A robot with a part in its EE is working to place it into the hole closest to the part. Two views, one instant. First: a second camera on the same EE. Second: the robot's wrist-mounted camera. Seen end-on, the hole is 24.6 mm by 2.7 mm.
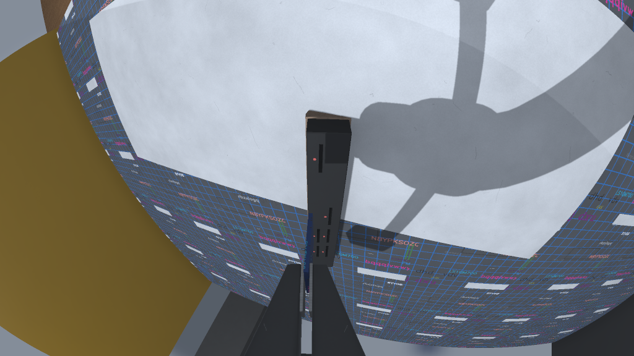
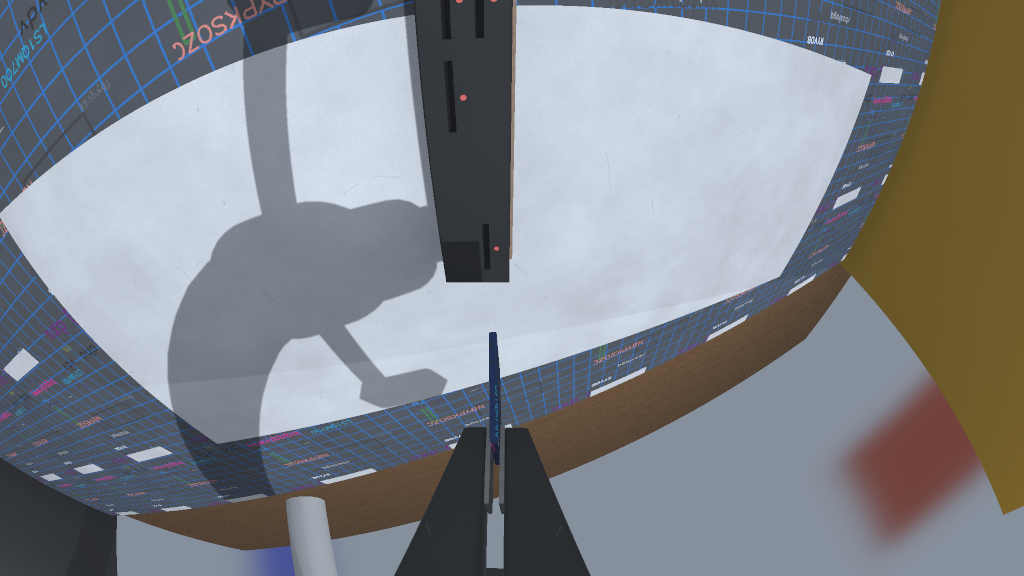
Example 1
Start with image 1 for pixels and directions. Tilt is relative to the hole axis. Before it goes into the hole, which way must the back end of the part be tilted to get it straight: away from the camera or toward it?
The back end must be tilted 3° away from the camera.
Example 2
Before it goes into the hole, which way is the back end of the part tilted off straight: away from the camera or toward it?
The back end is tilted 3° toward the camera.
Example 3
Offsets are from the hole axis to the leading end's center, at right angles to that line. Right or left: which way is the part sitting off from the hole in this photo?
left
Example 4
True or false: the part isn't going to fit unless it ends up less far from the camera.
True
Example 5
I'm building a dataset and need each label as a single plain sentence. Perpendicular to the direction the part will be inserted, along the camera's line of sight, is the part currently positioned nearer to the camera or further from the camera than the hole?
It is positioned further from the camera.
